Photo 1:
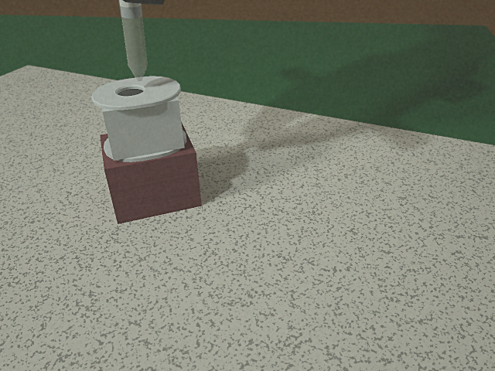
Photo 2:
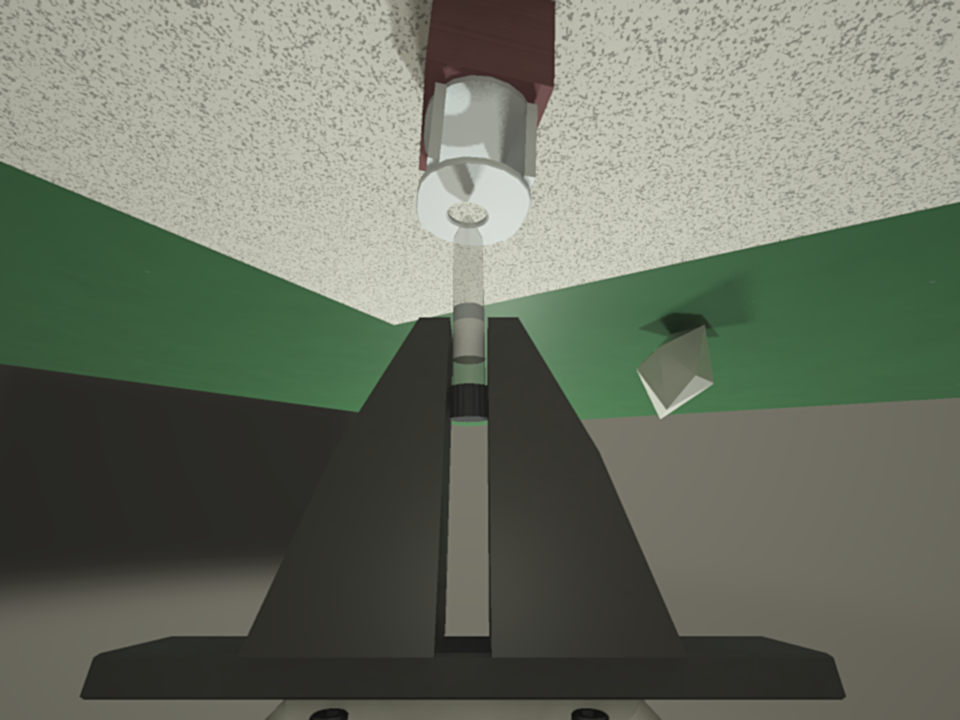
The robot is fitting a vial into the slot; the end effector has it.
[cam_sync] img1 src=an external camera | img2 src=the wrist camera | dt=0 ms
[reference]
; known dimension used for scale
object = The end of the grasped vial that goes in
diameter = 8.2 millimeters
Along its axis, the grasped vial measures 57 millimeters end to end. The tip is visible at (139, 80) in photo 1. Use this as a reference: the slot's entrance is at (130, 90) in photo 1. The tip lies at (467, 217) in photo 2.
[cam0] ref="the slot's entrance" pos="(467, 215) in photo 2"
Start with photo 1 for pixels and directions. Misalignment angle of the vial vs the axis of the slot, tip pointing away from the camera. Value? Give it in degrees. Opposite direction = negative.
4

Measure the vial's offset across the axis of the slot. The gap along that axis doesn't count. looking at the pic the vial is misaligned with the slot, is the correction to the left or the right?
to the left

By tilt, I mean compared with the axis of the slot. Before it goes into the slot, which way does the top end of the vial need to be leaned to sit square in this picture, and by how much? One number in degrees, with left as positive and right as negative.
2°

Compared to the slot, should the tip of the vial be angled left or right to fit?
Right.

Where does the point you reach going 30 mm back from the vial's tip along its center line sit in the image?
(131, 10)

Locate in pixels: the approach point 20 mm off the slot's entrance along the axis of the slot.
(121, 45)

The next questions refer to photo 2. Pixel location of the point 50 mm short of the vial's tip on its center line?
(469, 391)

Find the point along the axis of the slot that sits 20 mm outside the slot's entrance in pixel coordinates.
(462, 277)

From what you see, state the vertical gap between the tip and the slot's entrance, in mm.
3.7 mm

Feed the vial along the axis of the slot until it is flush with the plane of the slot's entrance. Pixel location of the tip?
(468, 205)

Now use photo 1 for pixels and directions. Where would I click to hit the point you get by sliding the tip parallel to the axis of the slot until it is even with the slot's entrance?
(141, 88)

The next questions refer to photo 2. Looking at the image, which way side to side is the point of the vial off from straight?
Left

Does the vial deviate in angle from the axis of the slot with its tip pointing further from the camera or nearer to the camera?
Further

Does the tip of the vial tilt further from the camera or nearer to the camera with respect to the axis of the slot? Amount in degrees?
Further, 2°
